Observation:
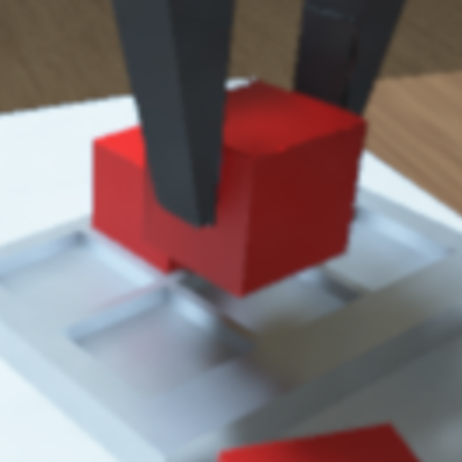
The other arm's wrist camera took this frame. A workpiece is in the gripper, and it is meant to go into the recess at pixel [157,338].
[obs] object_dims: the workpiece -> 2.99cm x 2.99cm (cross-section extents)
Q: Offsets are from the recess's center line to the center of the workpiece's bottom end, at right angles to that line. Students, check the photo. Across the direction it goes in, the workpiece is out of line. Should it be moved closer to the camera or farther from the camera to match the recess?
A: Closer

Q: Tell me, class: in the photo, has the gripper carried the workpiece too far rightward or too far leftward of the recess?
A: It has carried it too far rightward.

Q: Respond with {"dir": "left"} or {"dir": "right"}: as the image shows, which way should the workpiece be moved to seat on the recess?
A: {"dir": "left"}

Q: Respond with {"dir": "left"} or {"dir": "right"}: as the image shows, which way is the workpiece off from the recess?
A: {"dir": "right"}
